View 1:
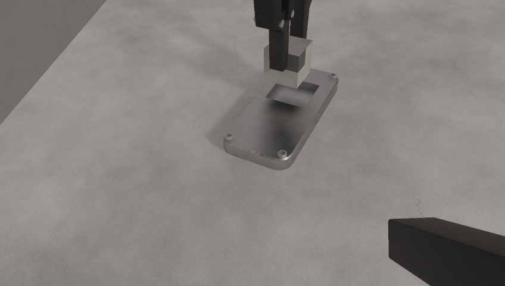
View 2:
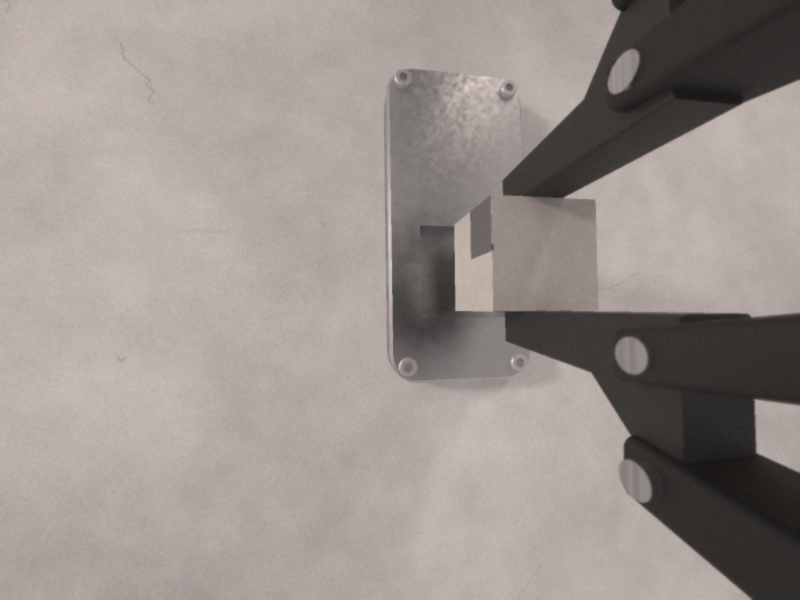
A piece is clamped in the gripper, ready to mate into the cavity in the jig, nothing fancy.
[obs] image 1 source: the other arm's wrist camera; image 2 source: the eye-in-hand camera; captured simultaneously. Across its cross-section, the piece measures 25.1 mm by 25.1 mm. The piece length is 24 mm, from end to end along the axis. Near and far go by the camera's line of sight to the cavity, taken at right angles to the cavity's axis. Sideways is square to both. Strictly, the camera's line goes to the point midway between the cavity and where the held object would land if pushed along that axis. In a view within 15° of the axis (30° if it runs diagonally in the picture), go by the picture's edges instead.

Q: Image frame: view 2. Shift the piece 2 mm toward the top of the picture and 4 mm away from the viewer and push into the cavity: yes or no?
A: No. That move goes the wrong way. Swing the piece's rear end 2° toward the top of the picture, pivoting on its leading end. Move the piece 2 mm toward the top of the picture and 4 mm toward the viewer. Then slide it straight in.
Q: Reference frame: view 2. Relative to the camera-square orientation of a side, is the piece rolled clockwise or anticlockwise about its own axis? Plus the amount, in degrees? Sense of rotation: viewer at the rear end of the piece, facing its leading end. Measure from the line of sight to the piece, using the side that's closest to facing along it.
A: 15° clockwise
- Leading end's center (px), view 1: (287, 75)
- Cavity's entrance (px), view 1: (292, 91)
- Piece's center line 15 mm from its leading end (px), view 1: (288, 57)
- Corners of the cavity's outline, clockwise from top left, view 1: (282, 76), (319, 85), (304, 108), (265, 97)
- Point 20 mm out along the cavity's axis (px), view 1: (293, 67)
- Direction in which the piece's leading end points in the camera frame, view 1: [0.01, 0.76, 0.65]
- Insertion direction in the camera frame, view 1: [0.03, 0.74, 0.67]
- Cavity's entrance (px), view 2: (465, 271)
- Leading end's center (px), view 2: (495, 267)
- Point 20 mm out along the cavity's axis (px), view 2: (492, 260)
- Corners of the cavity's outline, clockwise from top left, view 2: (420, 225), (507, 227), (510, 316), (421, 318)
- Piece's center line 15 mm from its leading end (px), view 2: (522, 260)
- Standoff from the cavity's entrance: 11 mm
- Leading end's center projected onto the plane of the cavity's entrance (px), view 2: (480, 273)
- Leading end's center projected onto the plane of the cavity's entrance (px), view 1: (286, 89)
